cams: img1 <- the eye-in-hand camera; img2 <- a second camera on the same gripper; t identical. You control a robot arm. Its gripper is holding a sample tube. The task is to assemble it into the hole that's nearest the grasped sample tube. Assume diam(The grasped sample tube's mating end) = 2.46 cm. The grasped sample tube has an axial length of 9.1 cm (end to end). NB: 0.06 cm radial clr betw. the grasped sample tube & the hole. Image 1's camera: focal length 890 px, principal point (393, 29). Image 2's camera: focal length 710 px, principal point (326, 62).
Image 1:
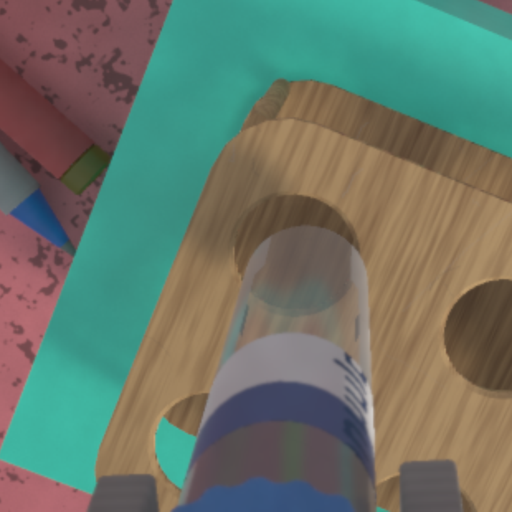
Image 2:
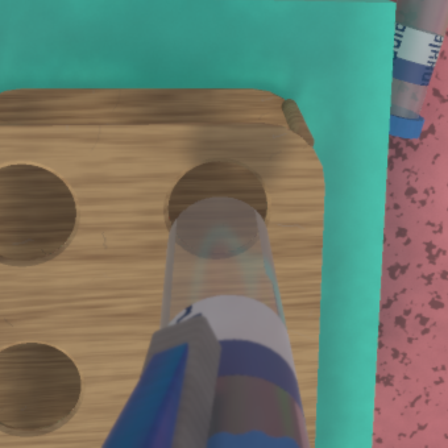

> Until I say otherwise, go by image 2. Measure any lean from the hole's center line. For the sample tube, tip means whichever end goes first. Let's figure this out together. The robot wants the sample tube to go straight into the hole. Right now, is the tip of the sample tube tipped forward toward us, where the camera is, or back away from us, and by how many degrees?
Forward toward us, 3 degrees.

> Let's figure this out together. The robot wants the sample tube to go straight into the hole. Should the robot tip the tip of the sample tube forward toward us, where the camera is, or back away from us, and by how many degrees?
Back away from us, 3 degrees.

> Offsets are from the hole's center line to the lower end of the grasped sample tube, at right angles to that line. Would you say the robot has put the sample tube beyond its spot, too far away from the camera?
Yes

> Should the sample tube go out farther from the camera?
No
